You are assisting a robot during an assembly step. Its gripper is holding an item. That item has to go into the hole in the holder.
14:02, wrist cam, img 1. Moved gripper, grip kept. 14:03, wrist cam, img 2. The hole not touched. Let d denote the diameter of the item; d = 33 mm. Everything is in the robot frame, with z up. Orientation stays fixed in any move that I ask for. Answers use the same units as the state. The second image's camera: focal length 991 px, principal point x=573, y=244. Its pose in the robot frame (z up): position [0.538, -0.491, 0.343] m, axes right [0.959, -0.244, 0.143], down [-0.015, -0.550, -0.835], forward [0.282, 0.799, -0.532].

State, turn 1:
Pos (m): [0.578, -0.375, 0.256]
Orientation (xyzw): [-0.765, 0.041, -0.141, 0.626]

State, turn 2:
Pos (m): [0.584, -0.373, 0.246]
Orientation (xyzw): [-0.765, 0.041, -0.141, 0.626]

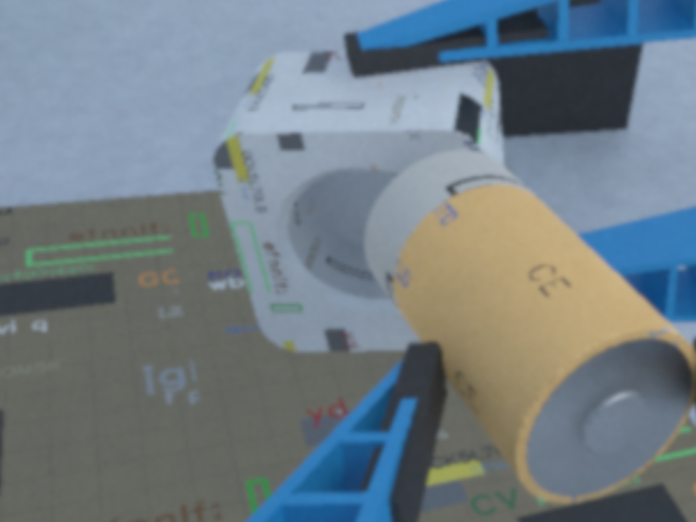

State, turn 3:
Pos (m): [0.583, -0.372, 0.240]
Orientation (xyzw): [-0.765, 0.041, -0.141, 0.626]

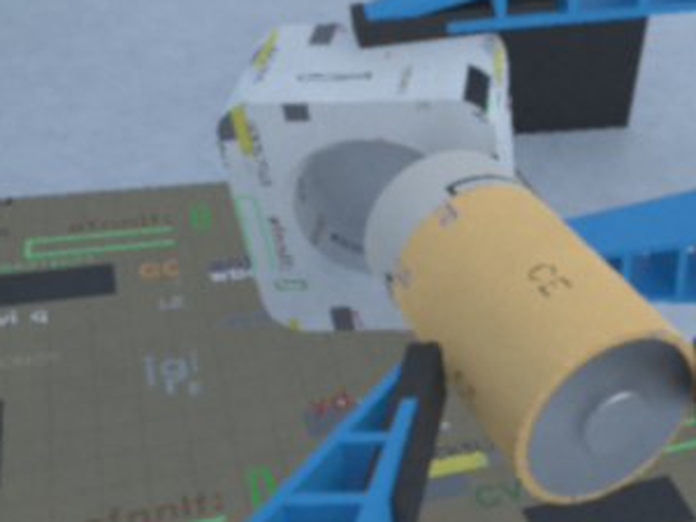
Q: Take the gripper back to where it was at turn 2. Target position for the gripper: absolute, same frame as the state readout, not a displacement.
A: [0.584, -0.373, 0.246]

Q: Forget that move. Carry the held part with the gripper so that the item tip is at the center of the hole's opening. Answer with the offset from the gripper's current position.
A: [-0.012, 0.012, -0.006]
